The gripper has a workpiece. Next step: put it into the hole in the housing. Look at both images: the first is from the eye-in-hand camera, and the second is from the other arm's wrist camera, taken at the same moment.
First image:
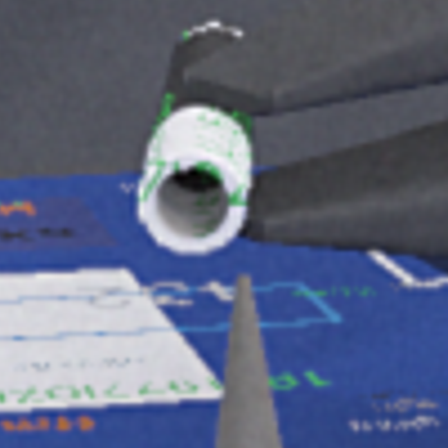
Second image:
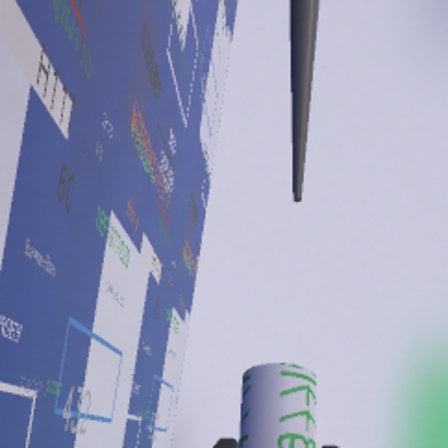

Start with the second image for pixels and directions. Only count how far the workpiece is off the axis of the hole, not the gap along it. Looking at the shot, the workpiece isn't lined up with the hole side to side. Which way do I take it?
Left
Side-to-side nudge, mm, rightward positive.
-1.8 mm
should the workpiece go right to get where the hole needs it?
no
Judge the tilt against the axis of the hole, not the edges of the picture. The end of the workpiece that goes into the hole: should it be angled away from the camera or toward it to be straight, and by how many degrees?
Toward the camera, 2.1°
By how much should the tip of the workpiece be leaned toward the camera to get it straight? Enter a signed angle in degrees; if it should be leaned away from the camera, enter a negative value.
2.1°
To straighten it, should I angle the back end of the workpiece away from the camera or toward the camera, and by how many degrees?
Away from the camera, 2.1 degrees
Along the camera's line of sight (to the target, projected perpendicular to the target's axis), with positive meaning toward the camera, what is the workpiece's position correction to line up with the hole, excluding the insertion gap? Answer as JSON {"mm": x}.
{"mm": -6.1}
